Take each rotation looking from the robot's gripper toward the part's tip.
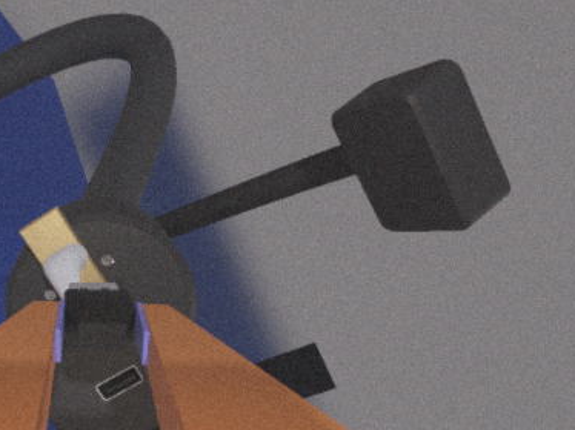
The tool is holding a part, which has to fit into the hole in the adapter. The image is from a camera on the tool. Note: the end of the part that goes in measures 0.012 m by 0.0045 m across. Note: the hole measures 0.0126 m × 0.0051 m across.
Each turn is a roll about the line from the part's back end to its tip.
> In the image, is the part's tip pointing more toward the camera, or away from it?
Away
